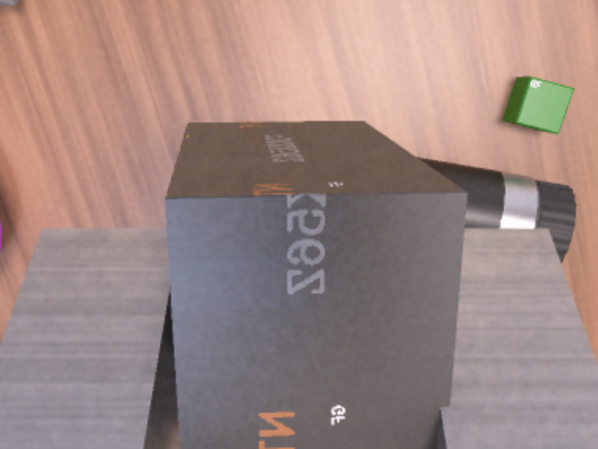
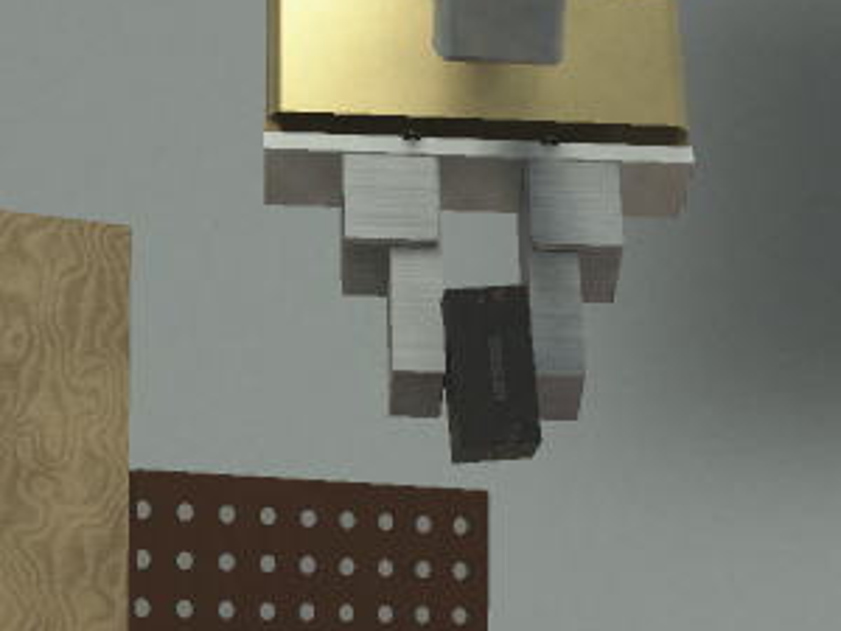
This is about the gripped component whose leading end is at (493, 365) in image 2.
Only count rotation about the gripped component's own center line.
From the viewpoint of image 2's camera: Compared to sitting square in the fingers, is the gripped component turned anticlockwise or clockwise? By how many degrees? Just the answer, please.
Anticlockwise, 5°

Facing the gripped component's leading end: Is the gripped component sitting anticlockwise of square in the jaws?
Yes

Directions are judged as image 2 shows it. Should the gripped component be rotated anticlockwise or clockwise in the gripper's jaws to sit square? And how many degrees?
Clockwise, 5°

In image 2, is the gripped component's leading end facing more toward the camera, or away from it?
Toward
